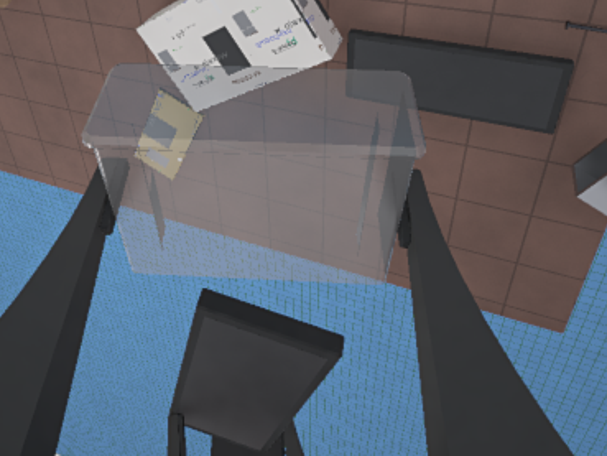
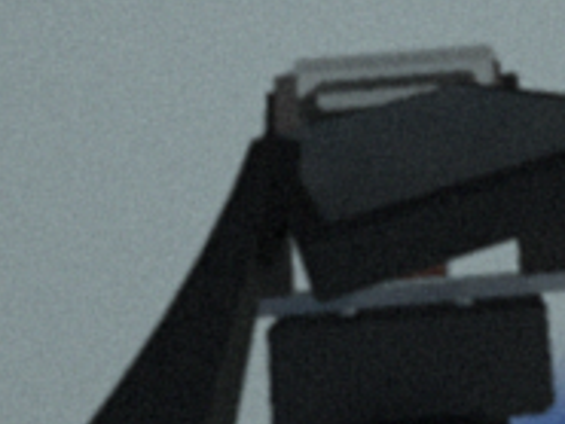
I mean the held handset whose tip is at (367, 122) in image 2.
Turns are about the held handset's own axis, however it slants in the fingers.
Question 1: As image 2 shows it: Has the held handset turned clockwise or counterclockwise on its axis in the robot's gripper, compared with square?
Counterclockwise
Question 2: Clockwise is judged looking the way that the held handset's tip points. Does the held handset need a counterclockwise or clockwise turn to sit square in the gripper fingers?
Clockwise
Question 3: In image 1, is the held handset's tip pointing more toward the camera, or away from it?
Toward
